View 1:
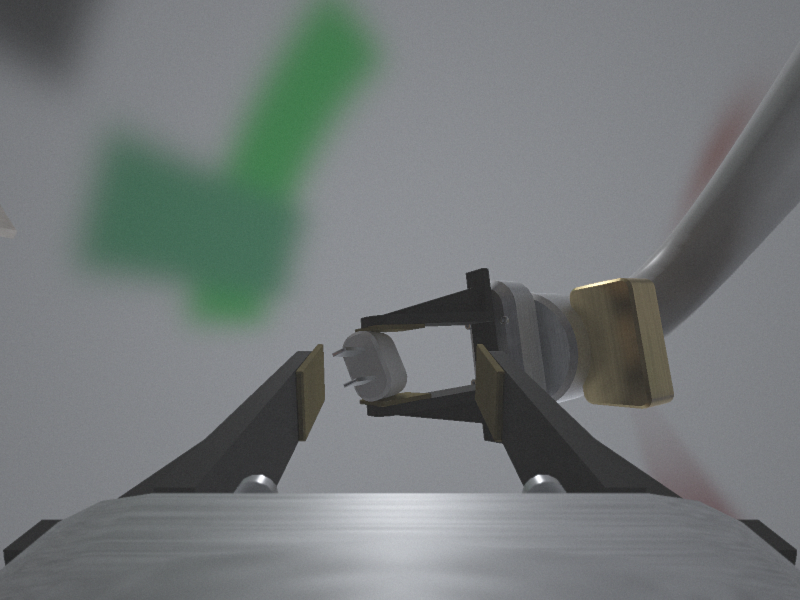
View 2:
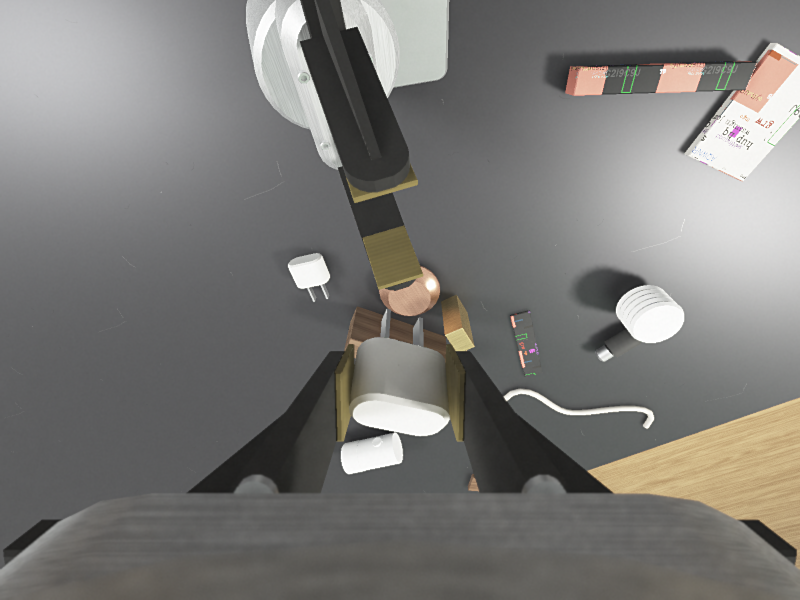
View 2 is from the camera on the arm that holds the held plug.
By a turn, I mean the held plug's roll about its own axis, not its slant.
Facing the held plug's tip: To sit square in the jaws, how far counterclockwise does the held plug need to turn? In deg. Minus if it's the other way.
-20
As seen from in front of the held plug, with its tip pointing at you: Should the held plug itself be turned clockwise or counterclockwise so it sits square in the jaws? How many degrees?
20 deg clockwise
